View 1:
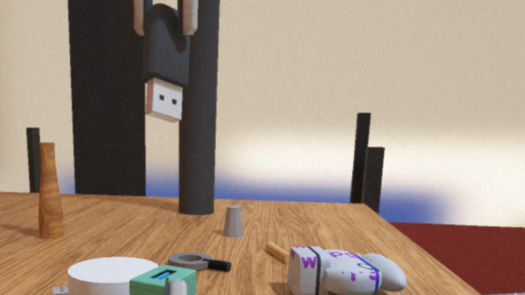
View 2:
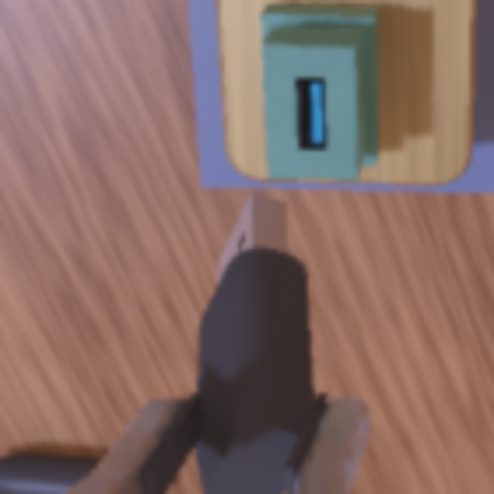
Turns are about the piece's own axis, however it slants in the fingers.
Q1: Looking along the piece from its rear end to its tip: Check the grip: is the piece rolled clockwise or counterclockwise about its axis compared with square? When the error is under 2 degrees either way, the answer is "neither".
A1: Clockwise

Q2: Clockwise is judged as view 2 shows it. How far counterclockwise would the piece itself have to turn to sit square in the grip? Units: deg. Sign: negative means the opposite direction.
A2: 29
